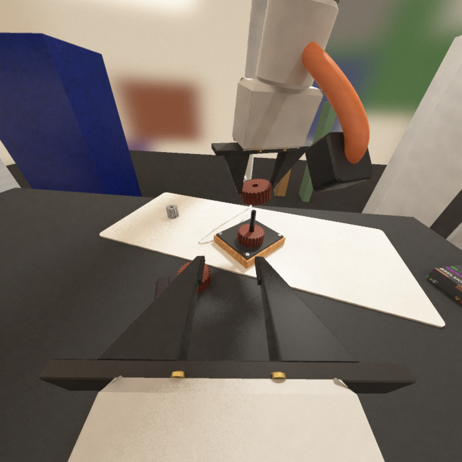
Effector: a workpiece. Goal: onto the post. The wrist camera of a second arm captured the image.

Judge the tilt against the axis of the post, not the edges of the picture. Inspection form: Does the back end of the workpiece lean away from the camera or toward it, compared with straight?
The back end leans 6.0° toward the camera.

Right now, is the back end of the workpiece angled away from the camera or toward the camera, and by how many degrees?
Toward the camera, 6.0 degrees

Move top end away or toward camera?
away

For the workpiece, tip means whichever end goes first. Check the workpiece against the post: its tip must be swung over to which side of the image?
Left
